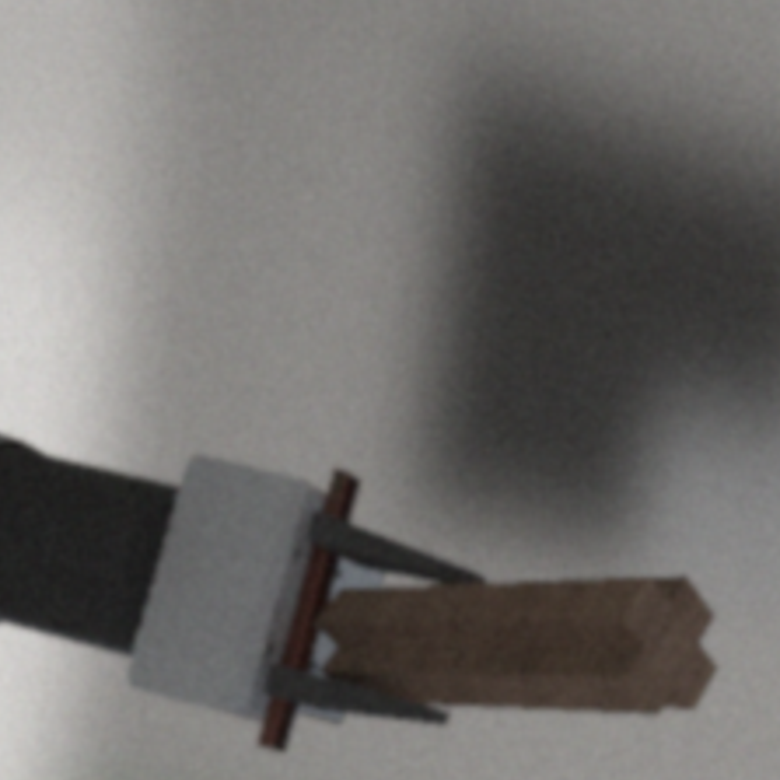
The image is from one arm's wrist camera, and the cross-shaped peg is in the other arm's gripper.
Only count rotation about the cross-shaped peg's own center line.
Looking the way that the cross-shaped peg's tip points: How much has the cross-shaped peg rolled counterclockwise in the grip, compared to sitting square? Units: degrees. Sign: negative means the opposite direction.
24
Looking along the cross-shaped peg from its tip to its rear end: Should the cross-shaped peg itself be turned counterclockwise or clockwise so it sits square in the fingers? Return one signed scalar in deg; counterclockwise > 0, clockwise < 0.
24
